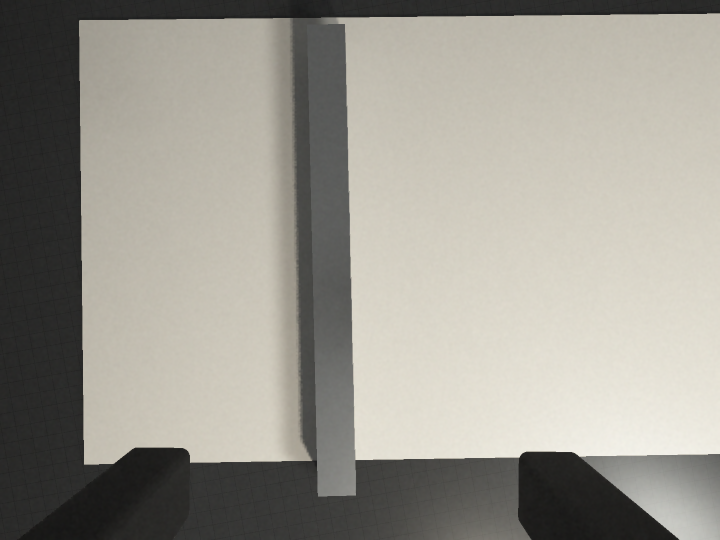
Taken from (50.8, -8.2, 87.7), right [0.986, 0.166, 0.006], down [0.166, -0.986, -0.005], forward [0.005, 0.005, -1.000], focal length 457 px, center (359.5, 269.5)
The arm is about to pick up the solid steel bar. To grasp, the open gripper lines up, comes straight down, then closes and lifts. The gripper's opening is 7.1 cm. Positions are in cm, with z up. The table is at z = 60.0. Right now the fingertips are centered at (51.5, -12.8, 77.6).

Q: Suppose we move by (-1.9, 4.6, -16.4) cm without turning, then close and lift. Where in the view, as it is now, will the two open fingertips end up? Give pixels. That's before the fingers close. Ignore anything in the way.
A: (276, 266) and (398, 268)

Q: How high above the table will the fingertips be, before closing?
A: 1.2 cm

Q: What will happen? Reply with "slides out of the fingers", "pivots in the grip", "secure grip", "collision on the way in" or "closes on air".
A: secure grip

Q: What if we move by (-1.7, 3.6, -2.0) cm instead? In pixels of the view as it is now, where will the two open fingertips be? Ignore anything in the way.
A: (180, 300) and (450, 304)

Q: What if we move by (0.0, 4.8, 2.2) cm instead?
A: (192, 266) and (605, 271)
